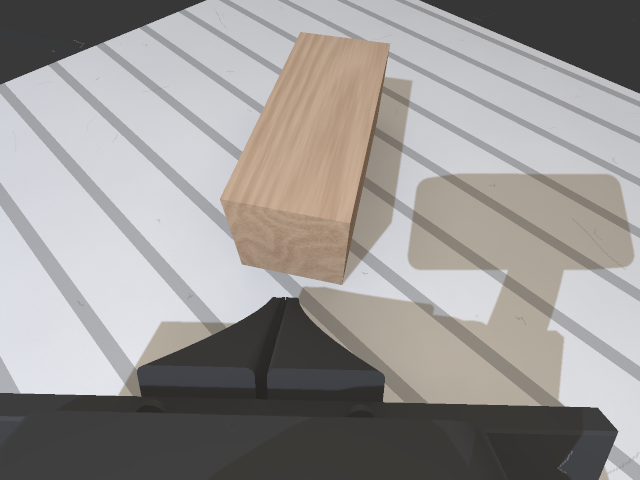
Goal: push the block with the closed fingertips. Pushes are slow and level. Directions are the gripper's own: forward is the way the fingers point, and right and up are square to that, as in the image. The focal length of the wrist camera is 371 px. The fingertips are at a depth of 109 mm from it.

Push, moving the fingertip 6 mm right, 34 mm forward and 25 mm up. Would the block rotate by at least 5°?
No.
